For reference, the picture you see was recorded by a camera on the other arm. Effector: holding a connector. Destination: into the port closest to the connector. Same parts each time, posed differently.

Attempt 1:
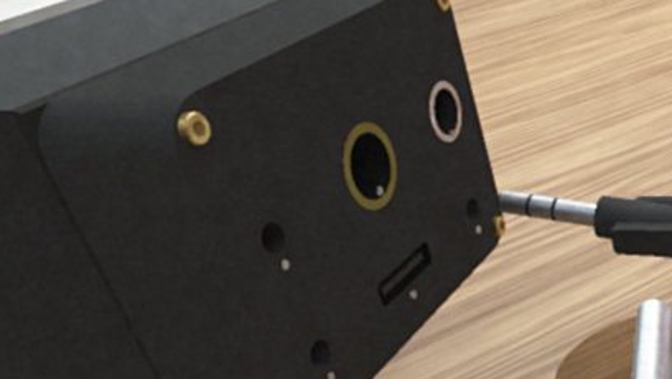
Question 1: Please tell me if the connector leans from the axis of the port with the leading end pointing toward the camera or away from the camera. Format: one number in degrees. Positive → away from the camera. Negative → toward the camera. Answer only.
-3
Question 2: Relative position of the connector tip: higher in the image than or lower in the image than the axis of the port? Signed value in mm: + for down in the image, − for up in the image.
-3
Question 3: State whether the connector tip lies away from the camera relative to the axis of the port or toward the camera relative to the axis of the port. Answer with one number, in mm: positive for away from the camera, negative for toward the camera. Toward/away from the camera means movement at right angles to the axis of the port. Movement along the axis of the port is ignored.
-1
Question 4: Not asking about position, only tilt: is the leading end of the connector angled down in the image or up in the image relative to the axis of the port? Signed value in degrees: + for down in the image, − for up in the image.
-7

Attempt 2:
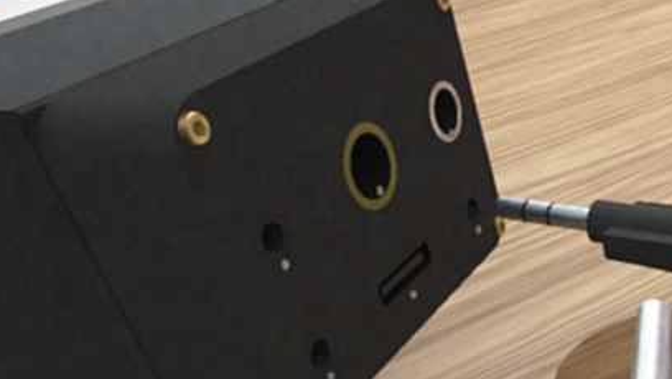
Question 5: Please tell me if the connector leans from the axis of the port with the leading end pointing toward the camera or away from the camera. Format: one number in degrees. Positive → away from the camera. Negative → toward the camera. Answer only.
4
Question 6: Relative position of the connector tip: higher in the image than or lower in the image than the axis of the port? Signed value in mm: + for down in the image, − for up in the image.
-1
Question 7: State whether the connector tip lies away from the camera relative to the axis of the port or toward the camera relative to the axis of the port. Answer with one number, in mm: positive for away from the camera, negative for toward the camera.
-4
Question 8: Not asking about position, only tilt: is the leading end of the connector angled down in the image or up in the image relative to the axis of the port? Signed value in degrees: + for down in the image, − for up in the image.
-6

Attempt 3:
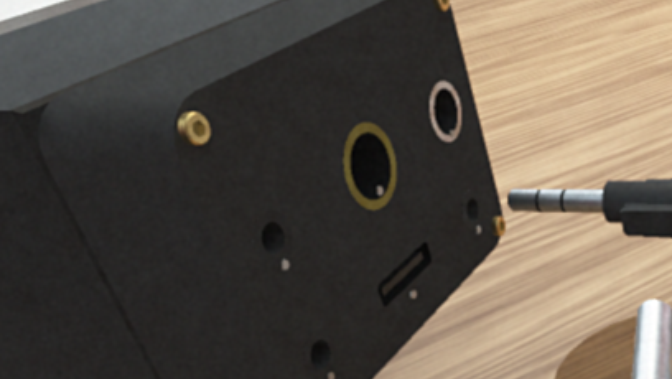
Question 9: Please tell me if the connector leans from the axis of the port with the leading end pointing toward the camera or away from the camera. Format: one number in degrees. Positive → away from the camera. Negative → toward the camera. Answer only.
0
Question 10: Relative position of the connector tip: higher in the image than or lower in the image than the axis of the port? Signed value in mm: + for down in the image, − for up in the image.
-3
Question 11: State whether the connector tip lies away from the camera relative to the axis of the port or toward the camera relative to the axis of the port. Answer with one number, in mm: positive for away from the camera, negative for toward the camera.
1
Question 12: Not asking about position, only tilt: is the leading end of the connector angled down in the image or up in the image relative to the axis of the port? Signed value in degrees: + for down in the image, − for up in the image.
0
